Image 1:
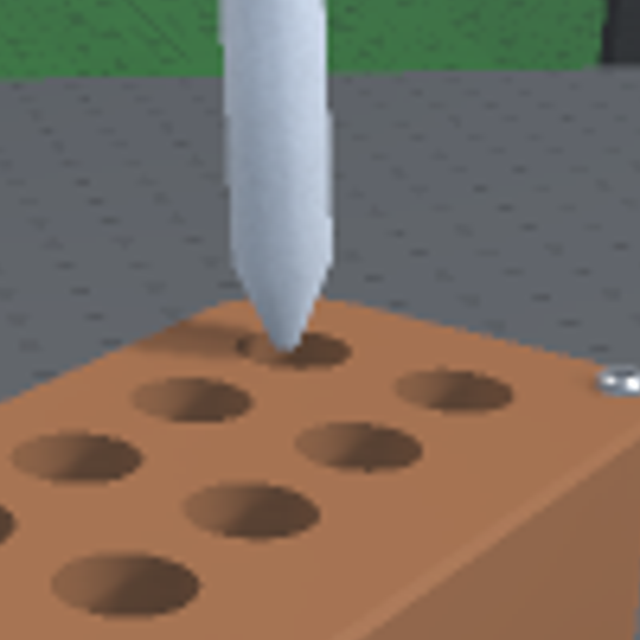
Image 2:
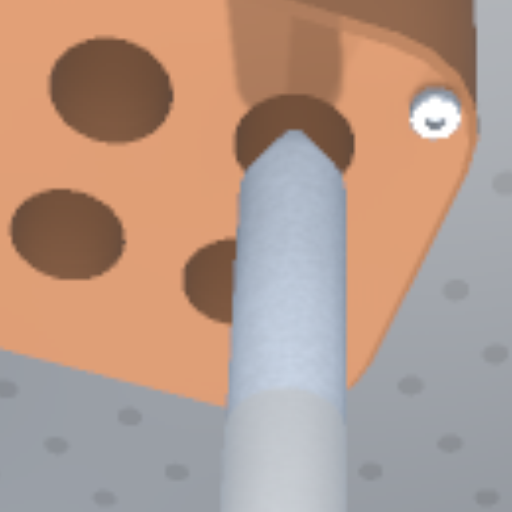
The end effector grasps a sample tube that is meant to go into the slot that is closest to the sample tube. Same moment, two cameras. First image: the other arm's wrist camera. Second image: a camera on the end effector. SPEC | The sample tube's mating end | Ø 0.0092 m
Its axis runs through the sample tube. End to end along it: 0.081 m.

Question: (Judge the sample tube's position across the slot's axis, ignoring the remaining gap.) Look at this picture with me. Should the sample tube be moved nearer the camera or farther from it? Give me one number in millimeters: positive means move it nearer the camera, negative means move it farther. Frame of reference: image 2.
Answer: -1 mm
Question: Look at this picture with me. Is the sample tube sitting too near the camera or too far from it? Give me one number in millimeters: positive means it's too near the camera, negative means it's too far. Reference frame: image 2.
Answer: +1 mm
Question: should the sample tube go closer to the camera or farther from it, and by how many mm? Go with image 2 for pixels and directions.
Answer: farther from the camera, 1 mm
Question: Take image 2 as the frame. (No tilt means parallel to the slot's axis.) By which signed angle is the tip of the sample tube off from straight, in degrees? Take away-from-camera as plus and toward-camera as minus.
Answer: +6°
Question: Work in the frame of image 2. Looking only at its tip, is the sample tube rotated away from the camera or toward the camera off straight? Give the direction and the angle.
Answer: Away from the camera, 6°
